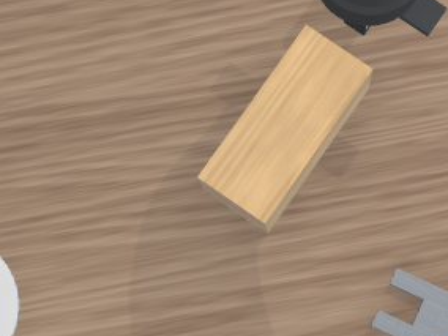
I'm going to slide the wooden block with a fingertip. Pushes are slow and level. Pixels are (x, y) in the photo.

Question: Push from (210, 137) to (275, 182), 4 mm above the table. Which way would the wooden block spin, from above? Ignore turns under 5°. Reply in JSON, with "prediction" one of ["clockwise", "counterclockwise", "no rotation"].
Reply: {"prediction": "counterclockwise"}
